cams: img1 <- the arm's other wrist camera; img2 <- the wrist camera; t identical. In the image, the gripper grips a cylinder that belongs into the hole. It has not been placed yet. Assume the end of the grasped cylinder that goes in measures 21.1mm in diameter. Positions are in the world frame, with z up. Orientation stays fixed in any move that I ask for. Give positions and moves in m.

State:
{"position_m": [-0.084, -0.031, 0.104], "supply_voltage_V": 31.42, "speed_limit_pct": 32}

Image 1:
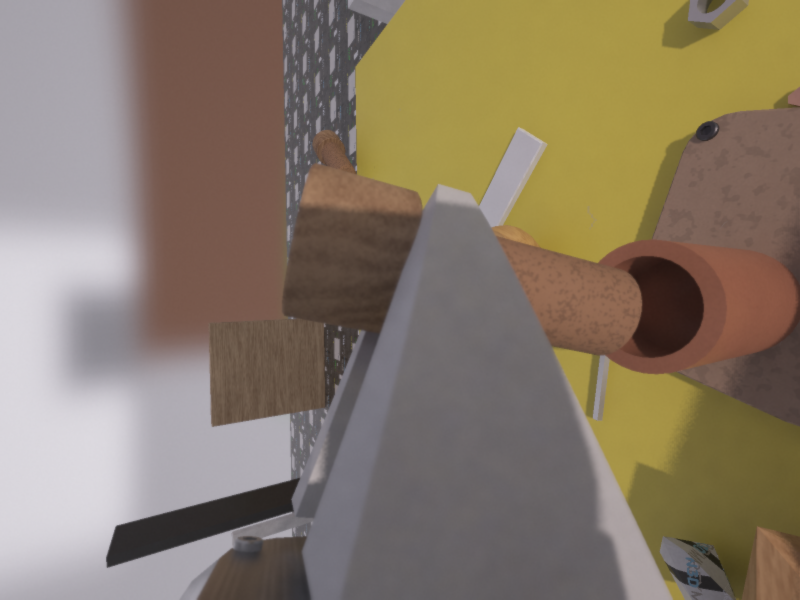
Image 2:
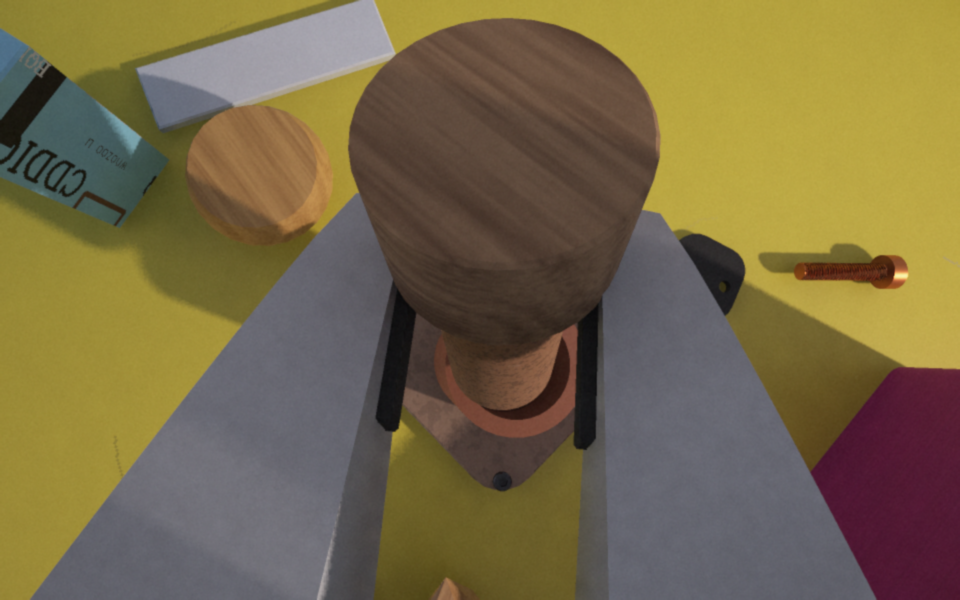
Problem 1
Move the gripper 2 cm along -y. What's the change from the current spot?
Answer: [0.000, -0.020, 0.000]

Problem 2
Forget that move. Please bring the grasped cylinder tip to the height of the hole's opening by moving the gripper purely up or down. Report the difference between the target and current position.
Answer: [0.000, 0.000, -0.006]
